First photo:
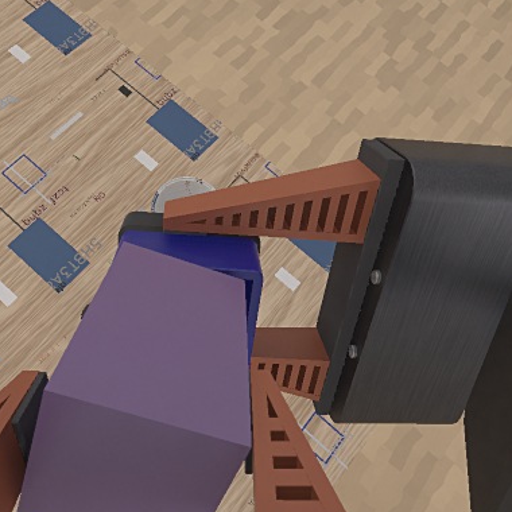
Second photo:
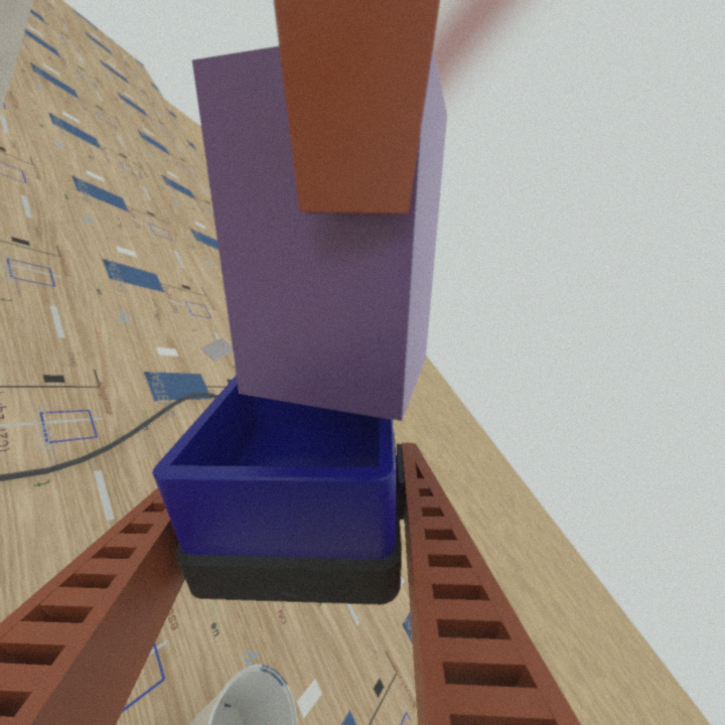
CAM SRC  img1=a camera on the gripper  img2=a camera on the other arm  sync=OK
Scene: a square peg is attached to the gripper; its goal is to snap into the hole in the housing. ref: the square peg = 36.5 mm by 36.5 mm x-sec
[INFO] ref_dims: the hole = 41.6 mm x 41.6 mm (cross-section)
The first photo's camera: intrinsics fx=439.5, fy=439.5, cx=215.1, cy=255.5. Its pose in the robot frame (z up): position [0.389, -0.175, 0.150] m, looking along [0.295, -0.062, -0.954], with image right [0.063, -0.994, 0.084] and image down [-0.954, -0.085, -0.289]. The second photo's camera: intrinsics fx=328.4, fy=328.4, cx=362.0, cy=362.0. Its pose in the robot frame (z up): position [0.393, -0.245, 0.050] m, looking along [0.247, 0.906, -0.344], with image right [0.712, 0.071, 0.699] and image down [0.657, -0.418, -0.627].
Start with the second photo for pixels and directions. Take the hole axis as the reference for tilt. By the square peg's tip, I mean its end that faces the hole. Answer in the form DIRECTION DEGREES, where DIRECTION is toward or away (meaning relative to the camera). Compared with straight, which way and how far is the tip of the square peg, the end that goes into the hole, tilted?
toward 3
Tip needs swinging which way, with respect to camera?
Away from the camera.
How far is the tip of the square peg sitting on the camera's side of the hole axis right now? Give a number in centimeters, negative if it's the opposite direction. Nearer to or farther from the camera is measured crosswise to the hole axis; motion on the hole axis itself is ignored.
-0.26
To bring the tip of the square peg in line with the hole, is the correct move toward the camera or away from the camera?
Toward
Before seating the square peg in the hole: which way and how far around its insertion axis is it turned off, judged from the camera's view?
clockwise 14°
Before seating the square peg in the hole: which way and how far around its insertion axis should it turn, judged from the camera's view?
counterclockwise 14°
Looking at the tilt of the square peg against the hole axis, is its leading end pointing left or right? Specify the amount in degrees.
Left, 3°
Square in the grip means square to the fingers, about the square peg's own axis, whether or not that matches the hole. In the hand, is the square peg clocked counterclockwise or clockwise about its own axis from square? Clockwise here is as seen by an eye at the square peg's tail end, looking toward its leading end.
Clockwise
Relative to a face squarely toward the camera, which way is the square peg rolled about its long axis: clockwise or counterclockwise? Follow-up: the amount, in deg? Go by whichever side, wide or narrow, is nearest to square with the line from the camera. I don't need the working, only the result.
Clockwise, 20°
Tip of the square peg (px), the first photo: (167, 311)
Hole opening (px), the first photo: (183, 328)
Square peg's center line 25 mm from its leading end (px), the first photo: (153, 366)
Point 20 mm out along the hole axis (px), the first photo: (180, 371)
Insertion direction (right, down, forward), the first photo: [-0.01, -0.49, 0.87]
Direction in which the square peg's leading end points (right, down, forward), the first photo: [0.04, -0.45, 0.89]
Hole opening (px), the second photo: (296, 408)
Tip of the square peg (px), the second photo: (345, 372)
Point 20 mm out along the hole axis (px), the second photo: (286, 333)
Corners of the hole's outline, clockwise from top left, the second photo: (246, 372), (379, 371), (379, 467), (169, 465)
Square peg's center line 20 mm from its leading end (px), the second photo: (344, 294)
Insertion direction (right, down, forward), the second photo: [0.04, 0.91, 0.42]
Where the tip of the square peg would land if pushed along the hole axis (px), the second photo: (346, 397)
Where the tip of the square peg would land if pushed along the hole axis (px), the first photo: (169, 297)
